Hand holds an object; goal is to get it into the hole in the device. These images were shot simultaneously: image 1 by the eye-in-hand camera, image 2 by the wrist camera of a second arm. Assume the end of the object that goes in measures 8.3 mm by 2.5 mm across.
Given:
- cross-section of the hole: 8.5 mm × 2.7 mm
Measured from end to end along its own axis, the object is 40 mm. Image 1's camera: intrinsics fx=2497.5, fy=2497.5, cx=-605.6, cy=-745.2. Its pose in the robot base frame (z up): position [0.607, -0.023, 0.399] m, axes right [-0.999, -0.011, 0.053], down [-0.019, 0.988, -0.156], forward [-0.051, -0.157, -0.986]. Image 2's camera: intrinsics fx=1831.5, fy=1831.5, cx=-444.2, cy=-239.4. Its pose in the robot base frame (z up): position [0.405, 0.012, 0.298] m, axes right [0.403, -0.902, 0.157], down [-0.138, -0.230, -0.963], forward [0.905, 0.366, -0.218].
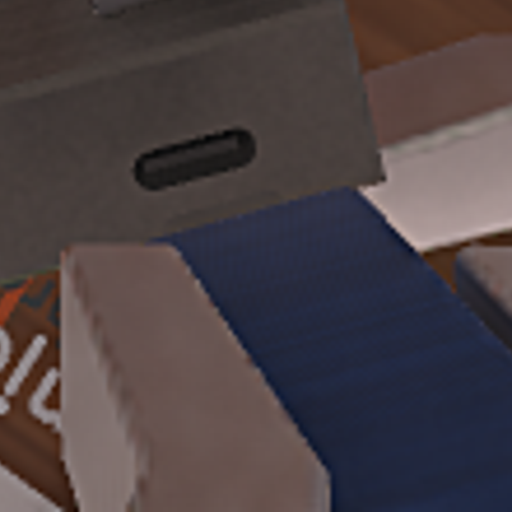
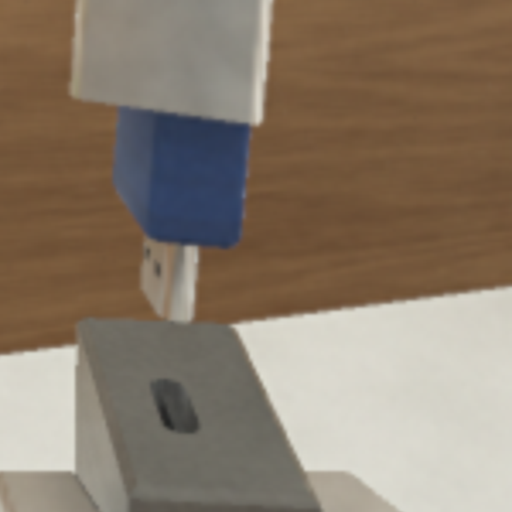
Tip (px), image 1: x=223, y=221
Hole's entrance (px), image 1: x=195, y=159
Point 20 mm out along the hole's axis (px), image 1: x=320, y=297
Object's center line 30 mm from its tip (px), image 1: x=390, y=441
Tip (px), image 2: x=165, y=305
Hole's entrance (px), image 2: x=174, y=405
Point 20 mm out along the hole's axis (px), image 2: x=180, y=154
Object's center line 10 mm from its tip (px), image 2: x=176, y=177
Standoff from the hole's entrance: 7.6 mm
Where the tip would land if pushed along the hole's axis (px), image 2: x=163, y=397
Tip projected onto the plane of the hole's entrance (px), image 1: x=180, y=172
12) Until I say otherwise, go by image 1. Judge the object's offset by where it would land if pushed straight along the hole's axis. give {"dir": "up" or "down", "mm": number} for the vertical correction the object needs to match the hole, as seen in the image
{"dir": "up", "mm": 0.9}
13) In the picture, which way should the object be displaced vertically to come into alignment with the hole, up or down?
Up
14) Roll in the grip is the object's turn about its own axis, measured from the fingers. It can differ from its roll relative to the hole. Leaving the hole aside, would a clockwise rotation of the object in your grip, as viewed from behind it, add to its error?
No
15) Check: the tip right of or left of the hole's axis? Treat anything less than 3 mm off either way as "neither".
neither
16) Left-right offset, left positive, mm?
1.0 mm
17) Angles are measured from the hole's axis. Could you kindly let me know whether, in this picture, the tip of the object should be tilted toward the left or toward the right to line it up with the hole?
The tip should be tilted toward the left.
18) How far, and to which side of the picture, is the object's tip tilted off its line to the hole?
5° to the right
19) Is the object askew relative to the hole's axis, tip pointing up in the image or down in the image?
Down
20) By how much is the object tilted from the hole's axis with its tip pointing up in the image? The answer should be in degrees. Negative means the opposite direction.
-3
